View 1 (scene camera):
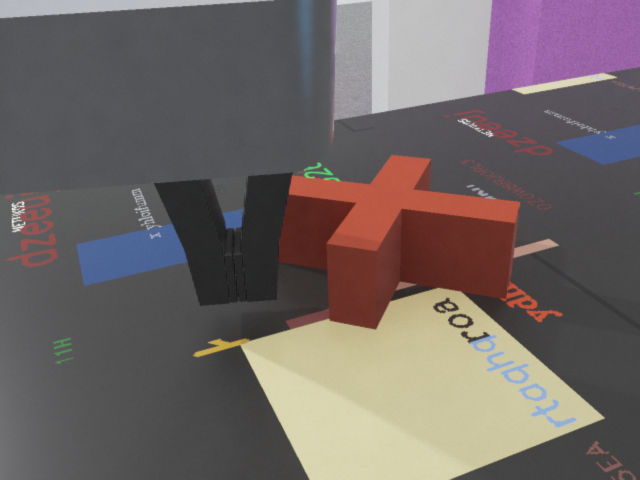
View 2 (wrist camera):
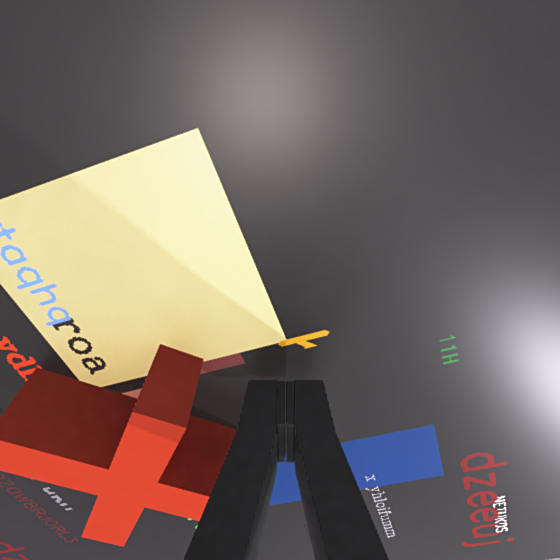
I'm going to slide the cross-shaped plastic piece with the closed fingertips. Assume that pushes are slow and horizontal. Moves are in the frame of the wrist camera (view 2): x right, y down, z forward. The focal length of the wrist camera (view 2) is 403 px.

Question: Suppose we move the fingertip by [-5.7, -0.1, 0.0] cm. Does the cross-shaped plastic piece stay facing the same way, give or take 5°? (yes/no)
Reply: no

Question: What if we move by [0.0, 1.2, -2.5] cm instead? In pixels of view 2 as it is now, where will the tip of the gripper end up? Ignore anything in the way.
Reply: [287, 474]

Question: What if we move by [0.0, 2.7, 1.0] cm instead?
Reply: [285, 466]
